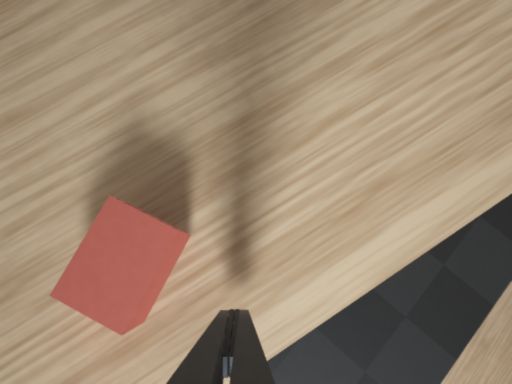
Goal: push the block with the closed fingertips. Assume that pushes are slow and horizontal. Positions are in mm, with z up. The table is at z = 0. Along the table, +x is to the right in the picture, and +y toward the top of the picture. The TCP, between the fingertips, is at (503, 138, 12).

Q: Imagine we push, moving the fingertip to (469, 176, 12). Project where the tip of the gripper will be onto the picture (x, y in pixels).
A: (169, 238)

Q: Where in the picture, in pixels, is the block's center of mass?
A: (127, 262)

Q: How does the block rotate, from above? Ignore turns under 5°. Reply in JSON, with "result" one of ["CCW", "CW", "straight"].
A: {"result": "CCW"}

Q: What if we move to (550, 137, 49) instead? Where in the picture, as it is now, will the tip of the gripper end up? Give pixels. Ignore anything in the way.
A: (351, 335)
